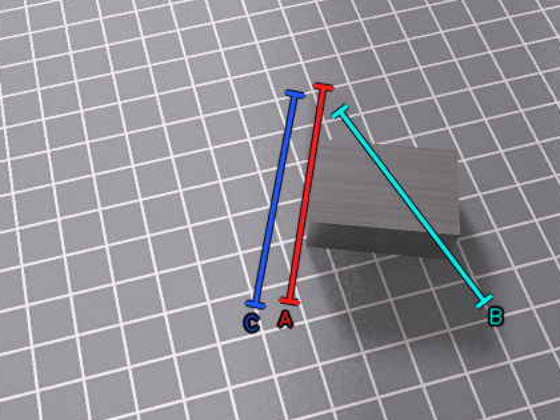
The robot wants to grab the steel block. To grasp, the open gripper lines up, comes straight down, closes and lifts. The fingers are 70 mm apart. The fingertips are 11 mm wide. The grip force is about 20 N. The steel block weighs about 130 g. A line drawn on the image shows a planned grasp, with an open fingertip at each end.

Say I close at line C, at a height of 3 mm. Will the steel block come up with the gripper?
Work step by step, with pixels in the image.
Open fingertips: [255, 304] and [295, 94]
Way in: clear.
Between the pads: nothing. They close 3 mm to the side of it.
Answer: No.
